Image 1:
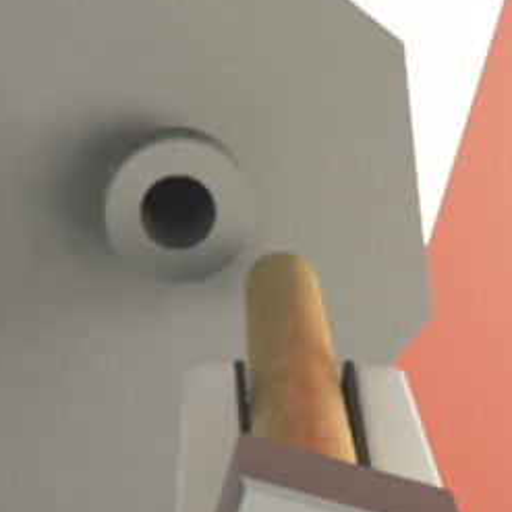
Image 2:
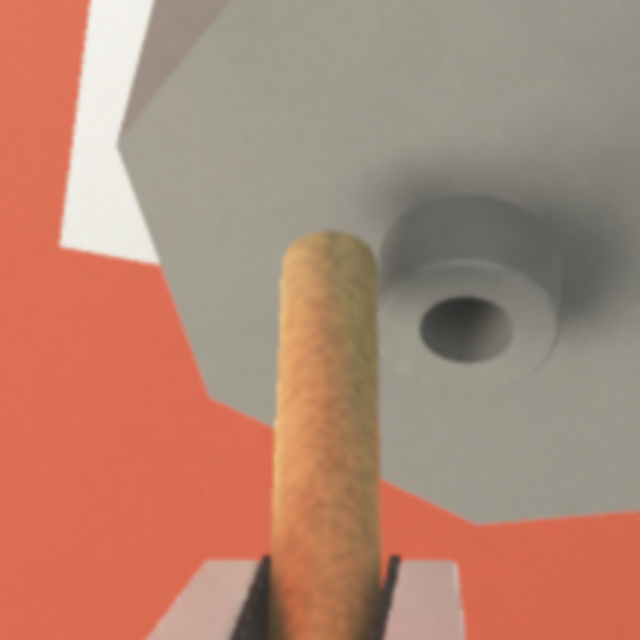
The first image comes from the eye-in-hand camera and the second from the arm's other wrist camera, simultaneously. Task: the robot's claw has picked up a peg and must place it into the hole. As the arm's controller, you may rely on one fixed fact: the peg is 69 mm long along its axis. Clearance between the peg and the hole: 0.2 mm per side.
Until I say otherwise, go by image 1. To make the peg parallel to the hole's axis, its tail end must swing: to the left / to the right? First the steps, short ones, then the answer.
Leading end at [281, 286]
50 mm back along its center line: [304, 480]
If it were straight, that would be at [357, 456]
The difference has a component of 52.0 px to the left
At about 13.35 px/mm, that's 52.0 / 13.35 = 3.9 mm
Its tail end leans asin(3.9 / 50) = 4° that way, so its leading end points to the right
Final answer: Right

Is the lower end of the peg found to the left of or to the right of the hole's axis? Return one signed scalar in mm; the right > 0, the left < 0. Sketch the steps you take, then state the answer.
Leading end at [281, 286], hole at [177, 212]
Gap along the axis ≈ 0.5 mm
Pushed straight in, it lands at [280, 285]
Its miss has a component of 103.6 px to the right
Scale that way ≈ 9.03 px/mm
Offset = 103.6 / 9.03 = 11.5 mm
Final answer: 11.5

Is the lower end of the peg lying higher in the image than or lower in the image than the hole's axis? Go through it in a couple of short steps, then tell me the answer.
Leading end at [281, 286], hole at [177, 212]
Gap along the axis ≈ 0.5 mm
Pushed straight in, it lands at [280, 285]
Its miss has a component of 73.0 px toward the bottom of the picture
Scale that way ≈ 8.81 px/mm
Offset = 73.0 / 8.81 = 8.3 mm
Final answer: Lower

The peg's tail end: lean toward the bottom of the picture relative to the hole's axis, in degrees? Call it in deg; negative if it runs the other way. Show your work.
Leading end at [281, 286]
50 mm back along its center line: [304, 480]
If it were straight, that would be at [357, 456]
The difference has a component of 24.9 px toward the bottom of the picture
At about 12.66 px/mm, that's 24.9 / 12.66 = 2.0 mm
Its tail end leans asin(2.0 / 50) = 2° that way, so its leading end points toward the top of the picture
Final answer: 2
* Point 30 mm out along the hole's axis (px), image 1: [191, 280]
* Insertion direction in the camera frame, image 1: [0.00, -0.17, 0.99]
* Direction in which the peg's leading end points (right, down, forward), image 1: [0.08, -0.21, 0.97]
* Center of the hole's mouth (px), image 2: [466, 330]
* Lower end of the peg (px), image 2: [330, 266]
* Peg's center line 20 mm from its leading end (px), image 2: [327, 434]
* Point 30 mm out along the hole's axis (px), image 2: [454, 604]
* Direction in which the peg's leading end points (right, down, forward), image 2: [-0.08, -0.64, 0.76]
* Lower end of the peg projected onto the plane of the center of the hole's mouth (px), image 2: [330, 262]

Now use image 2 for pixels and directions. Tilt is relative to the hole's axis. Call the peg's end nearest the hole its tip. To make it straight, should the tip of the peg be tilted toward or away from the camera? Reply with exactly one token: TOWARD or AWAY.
TOWARD
